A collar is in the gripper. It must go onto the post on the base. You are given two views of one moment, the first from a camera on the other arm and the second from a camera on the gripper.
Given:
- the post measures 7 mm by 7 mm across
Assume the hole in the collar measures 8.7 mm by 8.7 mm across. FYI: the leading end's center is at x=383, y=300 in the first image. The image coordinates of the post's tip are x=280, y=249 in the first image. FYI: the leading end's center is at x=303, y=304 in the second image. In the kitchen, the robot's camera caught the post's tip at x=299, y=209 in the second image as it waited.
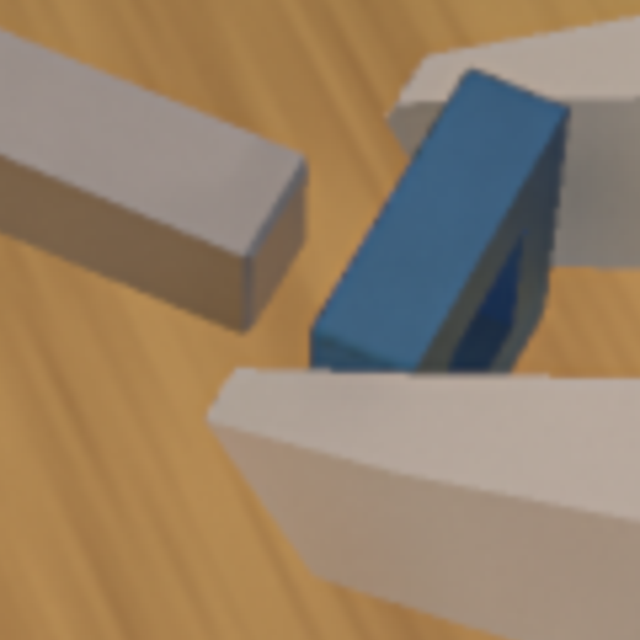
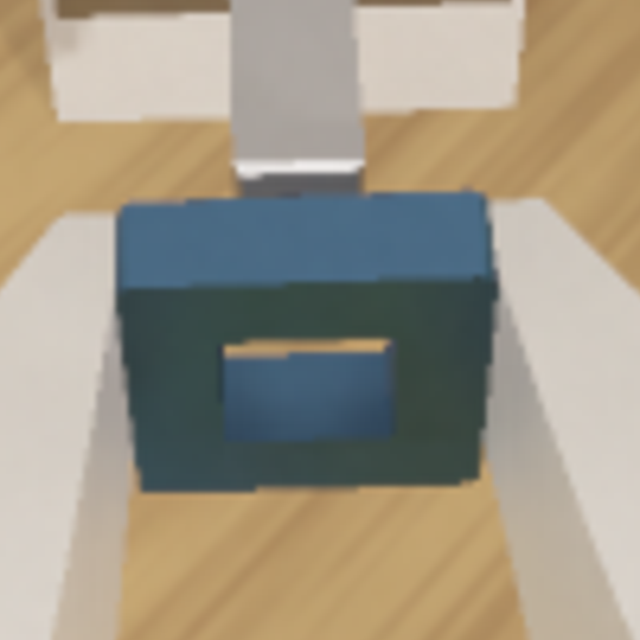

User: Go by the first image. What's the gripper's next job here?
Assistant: It's lined up and straight, so guide it straight on.
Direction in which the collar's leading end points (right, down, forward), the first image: [-0.90, -0.40, 0.19]
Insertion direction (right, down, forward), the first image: [-0.90, -0.40, 0.18]
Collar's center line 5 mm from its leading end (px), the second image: x=307, y=382
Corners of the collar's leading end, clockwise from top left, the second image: x=115, y=198, x=489, y=185, x=470, y=398, x=139, y=409
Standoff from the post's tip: 5.9 mm
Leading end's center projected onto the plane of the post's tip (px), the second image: x=299, y=216
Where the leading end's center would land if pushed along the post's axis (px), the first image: x=280, y=256
